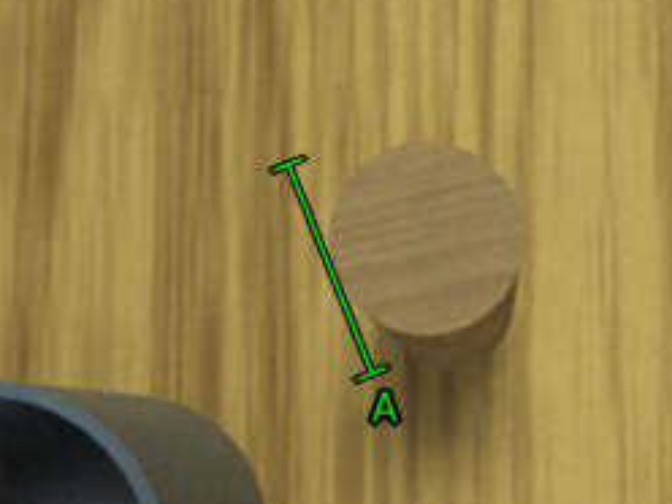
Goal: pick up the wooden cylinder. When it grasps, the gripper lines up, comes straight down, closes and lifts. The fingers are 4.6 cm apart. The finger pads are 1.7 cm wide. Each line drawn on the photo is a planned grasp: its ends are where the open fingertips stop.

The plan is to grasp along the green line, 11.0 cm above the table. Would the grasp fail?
Yes.
